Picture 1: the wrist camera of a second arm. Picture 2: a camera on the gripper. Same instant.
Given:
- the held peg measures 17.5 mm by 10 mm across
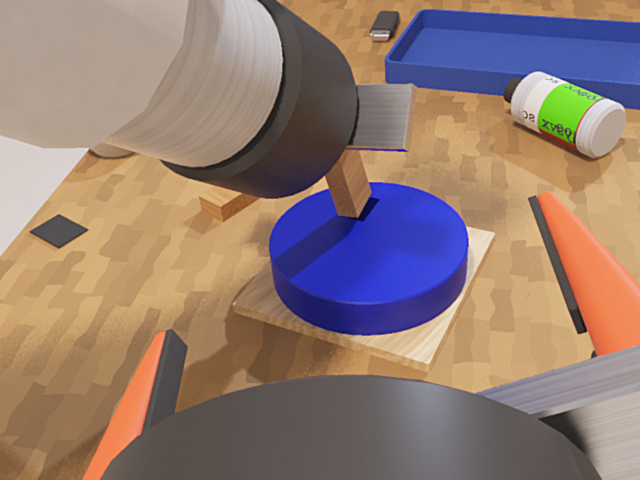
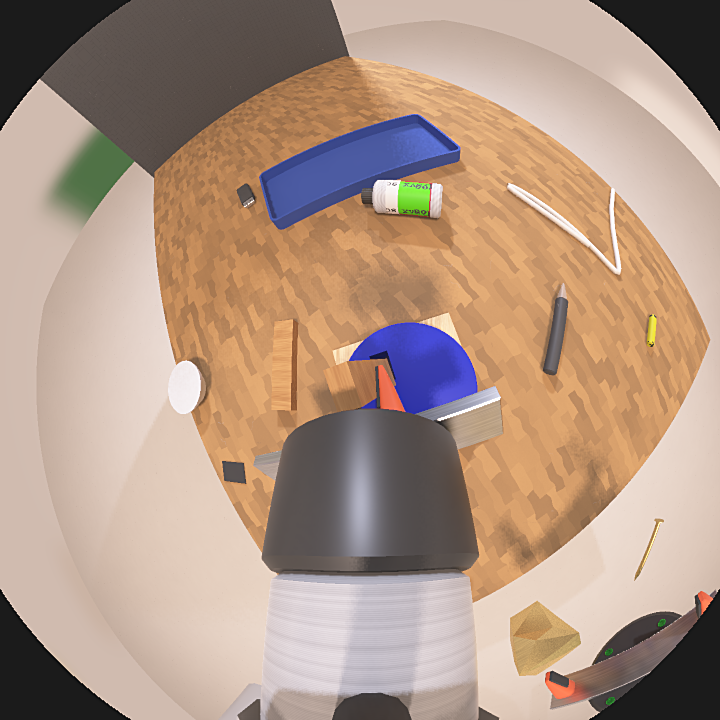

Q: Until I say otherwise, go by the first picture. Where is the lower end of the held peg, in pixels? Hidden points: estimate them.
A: (355, 203)

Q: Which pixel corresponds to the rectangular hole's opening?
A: (359, 207)

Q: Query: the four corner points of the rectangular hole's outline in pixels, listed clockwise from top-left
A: (356, 193), (380, 199), (363, 221), (339, 216)

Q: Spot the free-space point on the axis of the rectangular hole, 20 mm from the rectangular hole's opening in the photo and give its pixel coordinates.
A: (358, 171)

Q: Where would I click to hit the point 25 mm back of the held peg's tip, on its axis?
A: (341, 161)

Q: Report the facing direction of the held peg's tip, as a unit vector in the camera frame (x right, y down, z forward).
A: [0.27, 0.72, 0.64]

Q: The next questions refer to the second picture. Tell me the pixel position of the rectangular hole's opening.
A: (382, 367)

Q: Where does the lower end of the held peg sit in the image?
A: (384, 374)

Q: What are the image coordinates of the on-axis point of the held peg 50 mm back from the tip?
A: (360, 382)

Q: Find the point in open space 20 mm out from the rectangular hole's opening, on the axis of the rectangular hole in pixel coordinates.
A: (378, 362)

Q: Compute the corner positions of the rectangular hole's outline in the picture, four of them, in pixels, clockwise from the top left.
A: (369, 356), (386, 350), (395, 379), (377, 384)

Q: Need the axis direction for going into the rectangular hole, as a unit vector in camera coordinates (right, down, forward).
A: [0.20, 0.17, 0.96]

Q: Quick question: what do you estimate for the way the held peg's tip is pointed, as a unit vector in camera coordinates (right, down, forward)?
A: [0.30, -0.02, 0.95]

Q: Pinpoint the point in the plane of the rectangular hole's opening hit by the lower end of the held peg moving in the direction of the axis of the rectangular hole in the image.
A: (385, 375)

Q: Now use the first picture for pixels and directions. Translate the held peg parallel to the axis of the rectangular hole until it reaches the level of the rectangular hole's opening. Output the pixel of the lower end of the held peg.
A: (355, 214)

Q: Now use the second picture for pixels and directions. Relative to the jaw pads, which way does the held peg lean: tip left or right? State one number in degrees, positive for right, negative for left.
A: 0

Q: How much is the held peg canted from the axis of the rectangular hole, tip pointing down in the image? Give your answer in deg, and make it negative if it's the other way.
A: -11

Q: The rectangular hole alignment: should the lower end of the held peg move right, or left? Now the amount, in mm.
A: Left, 1.8 mm

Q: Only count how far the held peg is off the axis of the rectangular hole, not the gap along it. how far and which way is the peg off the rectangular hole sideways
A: 1.8 mm right

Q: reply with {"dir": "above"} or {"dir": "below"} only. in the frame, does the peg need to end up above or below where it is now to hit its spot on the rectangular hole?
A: {"dir": "above"}

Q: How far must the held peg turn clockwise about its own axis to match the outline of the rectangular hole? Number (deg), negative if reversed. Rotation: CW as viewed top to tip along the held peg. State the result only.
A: 1
